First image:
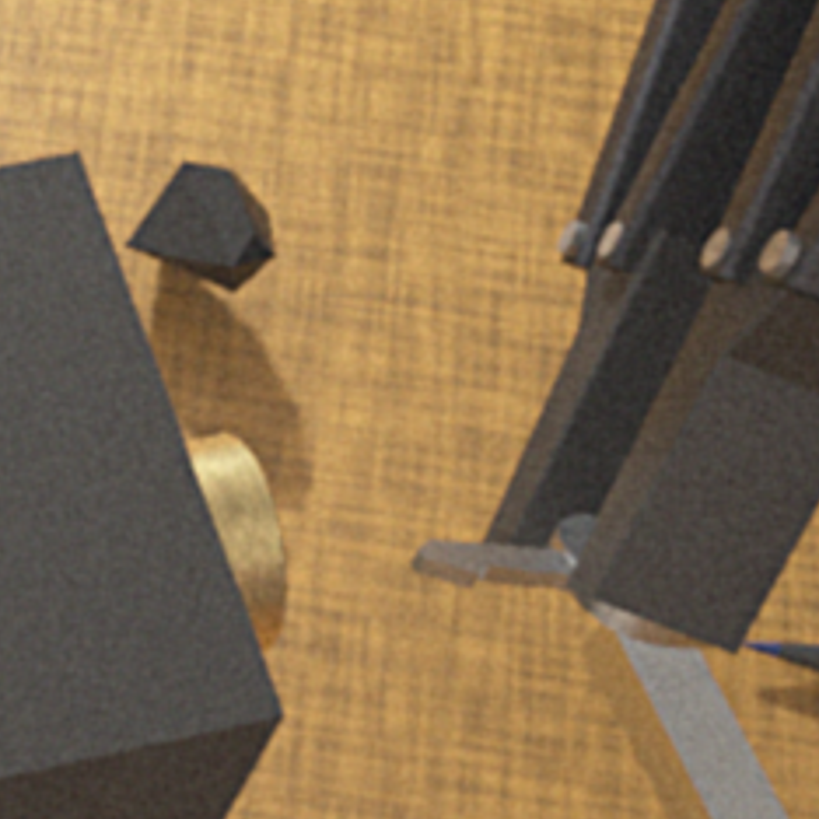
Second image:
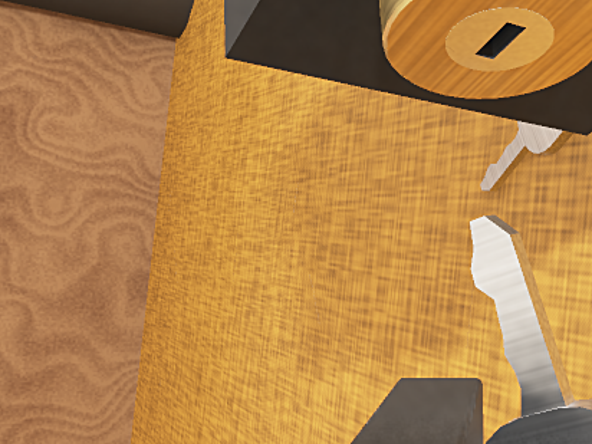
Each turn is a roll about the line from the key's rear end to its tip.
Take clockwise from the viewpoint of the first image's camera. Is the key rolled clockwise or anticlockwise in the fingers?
clockwise
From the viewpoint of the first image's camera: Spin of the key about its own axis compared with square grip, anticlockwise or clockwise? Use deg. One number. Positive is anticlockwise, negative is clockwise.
-25
